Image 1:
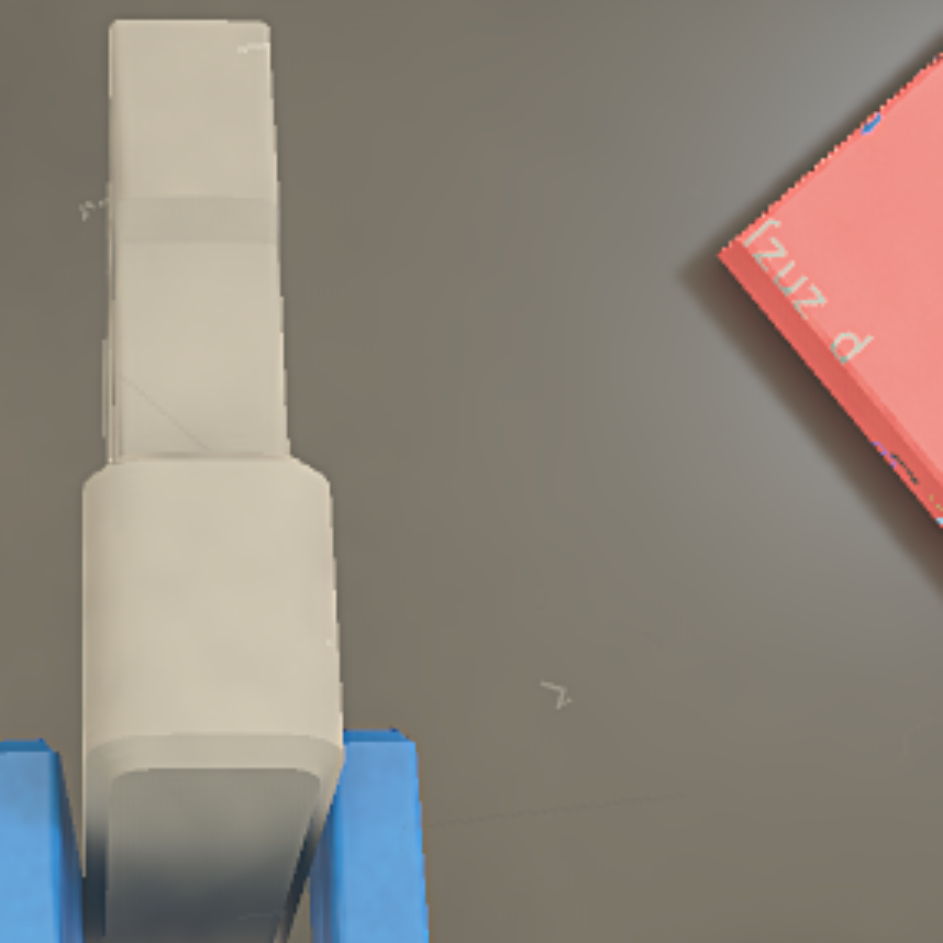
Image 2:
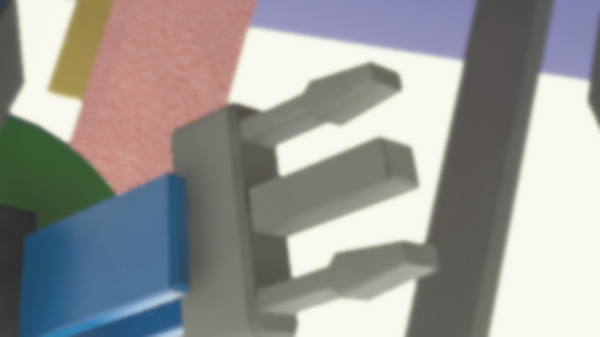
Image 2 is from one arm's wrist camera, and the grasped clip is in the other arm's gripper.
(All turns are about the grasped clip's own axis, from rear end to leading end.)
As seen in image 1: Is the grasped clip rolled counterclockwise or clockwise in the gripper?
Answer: Clockwise
